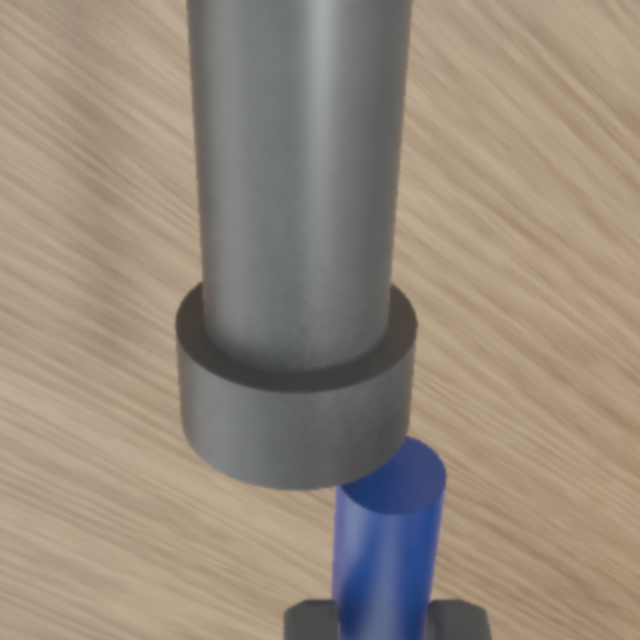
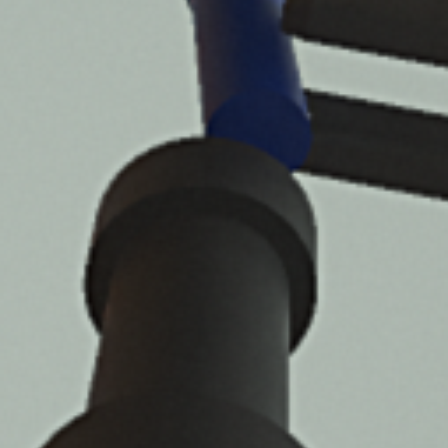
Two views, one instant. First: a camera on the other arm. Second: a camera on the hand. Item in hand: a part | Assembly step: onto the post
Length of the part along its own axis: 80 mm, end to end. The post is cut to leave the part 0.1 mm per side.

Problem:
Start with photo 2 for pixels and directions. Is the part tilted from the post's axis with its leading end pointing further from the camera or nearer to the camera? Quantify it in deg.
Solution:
Further, 1.4°
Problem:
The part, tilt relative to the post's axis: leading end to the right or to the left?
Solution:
Right
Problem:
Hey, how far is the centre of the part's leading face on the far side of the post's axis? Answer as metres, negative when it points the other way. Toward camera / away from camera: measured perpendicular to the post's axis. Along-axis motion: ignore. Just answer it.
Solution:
0.0062
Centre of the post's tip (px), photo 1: (391, 472)
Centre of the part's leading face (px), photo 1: (295, 413)
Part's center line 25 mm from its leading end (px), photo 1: (298, 107)
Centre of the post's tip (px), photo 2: (257, 139)
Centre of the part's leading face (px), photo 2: (205, 235)
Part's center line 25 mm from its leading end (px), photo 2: (187, 410)
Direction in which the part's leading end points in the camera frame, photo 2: [0.13, -0.49, 0.86]
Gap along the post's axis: 0.0033 m
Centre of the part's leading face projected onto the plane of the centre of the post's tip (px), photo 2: (203, 215)
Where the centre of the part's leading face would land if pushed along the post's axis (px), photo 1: (295, 444)
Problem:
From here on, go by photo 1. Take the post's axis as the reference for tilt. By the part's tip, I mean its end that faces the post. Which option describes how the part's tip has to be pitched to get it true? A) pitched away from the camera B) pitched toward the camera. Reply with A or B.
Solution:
A
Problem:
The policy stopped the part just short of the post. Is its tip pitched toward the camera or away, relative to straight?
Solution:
Its tip is pitched toward the camera.
